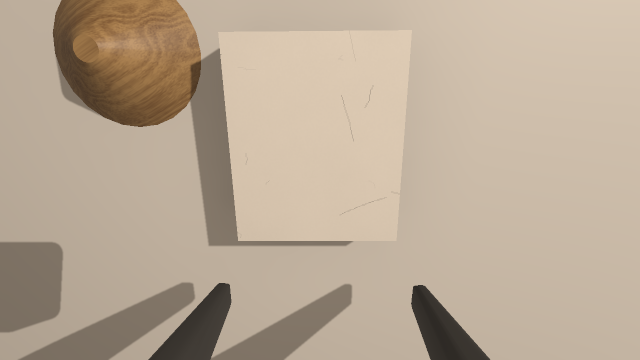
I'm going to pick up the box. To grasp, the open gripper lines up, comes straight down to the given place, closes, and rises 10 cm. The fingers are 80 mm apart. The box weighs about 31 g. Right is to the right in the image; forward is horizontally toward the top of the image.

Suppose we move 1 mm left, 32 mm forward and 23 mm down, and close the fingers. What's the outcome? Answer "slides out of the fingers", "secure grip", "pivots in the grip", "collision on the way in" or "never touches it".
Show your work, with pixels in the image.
Open fingertips: (236, 206) and (403, 208)
Their height above the table: 5 mm
Way in: clear.
The fingers overlap it by 16 mm from their tips.
Width at the pads: 69 mm
Once gripped, the pads press on it head-on.
Weight: about 31 g
Center of mass: (316, 141), 33 mm horizontally from the middle of where it's gripped
The pads can hold that.
Answer: secure grip
